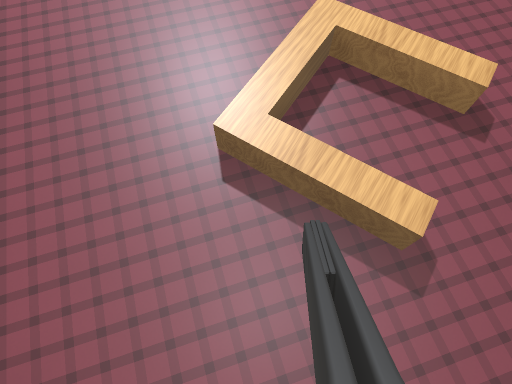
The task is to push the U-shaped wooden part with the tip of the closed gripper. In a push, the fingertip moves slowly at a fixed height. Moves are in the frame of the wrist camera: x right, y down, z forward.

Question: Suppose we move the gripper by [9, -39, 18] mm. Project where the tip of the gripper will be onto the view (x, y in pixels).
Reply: [327, 141]

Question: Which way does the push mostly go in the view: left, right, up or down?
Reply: up

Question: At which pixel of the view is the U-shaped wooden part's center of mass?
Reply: [337, 97]

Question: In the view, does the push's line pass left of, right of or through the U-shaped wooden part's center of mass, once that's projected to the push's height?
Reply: Through it

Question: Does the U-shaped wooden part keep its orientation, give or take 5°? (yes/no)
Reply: yes

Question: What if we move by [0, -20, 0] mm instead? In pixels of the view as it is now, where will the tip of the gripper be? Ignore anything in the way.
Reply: [313, 183]

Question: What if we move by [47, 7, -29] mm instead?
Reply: [480, 269]

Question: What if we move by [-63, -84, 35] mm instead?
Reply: [175, 58]
